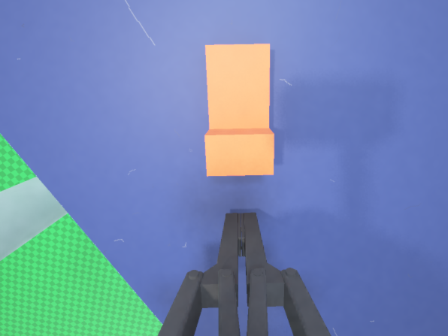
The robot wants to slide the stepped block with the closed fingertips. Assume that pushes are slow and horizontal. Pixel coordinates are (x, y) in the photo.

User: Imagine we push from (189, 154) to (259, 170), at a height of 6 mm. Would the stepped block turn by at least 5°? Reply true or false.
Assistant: true
